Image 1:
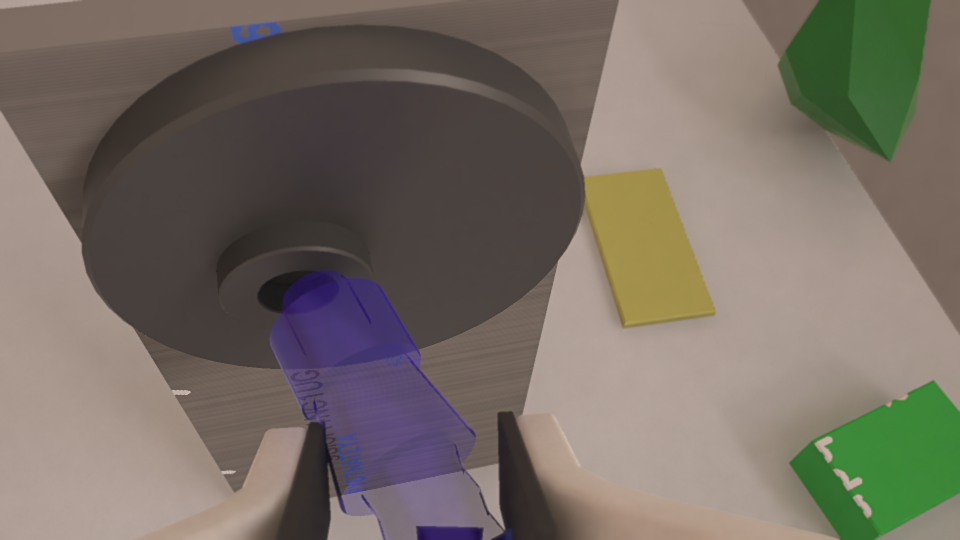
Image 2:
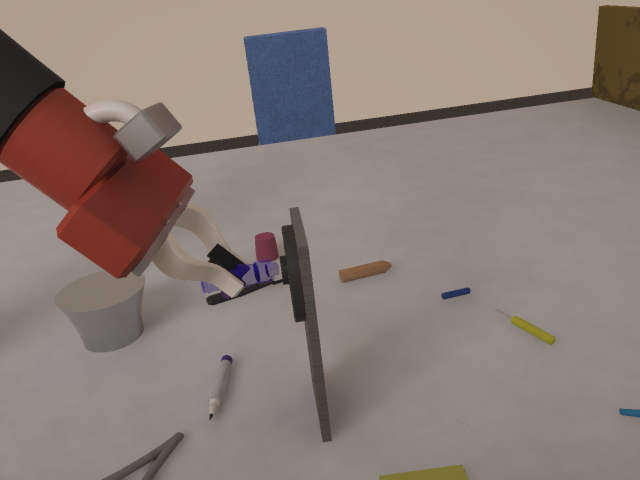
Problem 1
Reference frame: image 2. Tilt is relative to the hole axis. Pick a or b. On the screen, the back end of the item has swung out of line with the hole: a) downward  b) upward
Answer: a

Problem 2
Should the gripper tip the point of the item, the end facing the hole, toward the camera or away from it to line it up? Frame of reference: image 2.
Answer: Toward the camera

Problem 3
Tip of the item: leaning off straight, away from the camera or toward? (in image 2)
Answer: Away

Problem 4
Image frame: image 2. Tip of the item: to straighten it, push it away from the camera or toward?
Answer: Toward

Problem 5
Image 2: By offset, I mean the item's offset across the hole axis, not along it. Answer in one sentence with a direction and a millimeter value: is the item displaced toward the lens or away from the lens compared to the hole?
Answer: It is displaced 3.7 mm toward the lens.

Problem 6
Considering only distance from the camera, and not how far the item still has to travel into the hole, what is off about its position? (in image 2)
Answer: It is too close to the camera

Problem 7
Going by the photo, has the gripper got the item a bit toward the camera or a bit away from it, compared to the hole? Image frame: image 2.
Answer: A bit toward the camera, 3.7 mm.

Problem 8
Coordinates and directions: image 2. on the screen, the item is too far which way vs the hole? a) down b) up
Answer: b

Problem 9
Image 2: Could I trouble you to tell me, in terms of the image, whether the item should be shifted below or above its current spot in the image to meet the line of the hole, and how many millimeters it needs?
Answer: Below, 2.2 mm

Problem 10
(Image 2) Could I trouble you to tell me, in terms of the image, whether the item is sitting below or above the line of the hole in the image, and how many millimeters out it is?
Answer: Above, 2.2 mm
